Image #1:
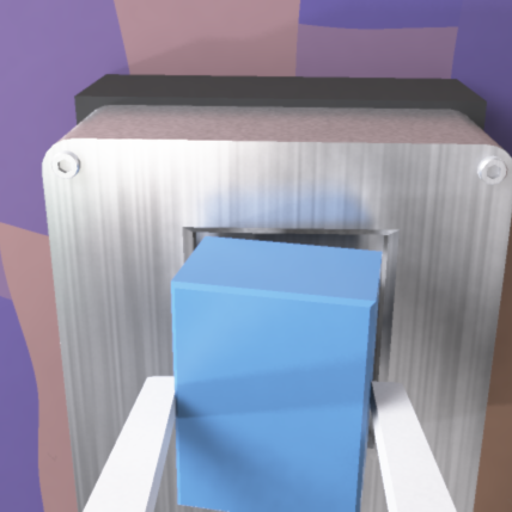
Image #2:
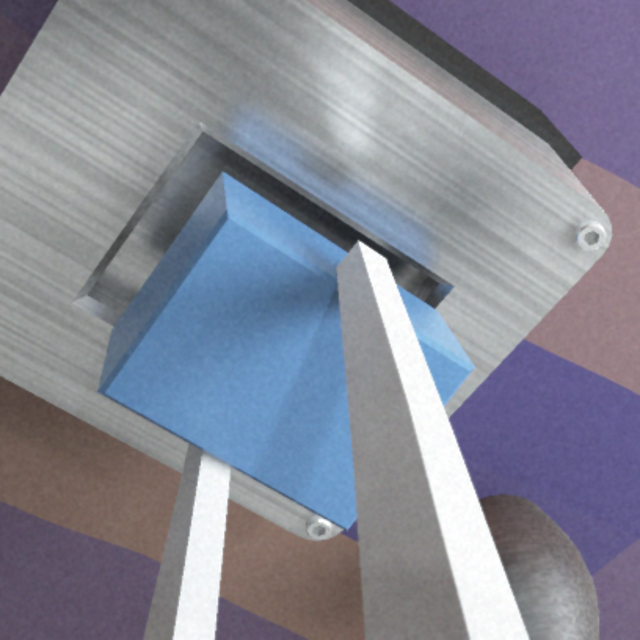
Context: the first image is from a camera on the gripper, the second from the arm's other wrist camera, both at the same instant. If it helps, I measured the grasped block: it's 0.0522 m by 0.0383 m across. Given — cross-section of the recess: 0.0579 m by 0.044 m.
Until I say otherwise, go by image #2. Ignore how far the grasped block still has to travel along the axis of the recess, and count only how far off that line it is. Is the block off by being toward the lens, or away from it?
Away from the lens, 2.1 mm.

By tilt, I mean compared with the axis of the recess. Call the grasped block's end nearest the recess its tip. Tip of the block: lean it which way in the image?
Right

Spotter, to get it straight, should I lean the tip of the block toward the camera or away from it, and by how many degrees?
Toward the camera, 8.0°

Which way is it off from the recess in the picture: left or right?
Right

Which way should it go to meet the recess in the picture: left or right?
Left

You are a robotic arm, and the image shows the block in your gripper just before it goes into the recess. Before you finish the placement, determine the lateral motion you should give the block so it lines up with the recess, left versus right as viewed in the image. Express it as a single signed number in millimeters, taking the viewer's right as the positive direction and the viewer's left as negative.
-3.1 mm
